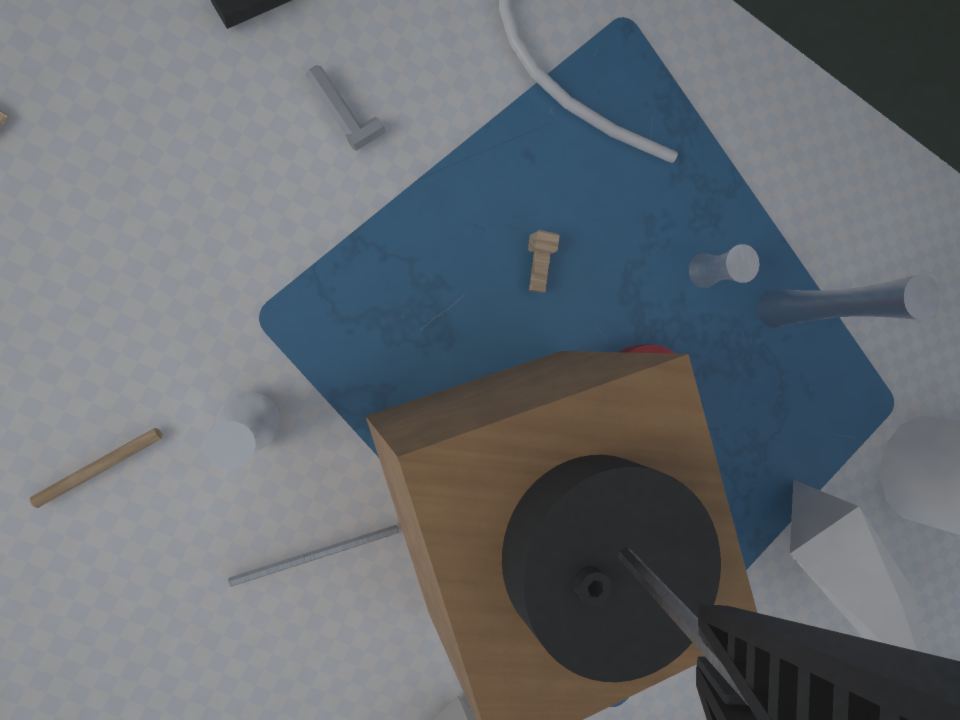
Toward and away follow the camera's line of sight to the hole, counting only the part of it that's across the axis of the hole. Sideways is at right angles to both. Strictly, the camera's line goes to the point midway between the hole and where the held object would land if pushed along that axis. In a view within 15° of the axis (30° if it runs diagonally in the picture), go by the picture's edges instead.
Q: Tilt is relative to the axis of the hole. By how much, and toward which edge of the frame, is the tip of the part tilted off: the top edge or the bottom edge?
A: 6° toward the top edge
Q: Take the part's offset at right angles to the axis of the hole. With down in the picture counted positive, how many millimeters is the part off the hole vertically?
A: -13.0 mm
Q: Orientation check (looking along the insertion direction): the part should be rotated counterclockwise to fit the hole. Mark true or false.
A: True
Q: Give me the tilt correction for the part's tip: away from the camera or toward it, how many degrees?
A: Toward the camera, 8°
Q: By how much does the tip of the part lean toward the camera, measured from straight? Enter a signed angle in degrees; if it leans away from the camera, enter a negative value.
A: -8°
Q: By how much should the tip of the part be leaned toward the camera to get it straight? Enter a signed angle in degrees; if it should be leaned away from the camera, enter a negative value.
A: 8°
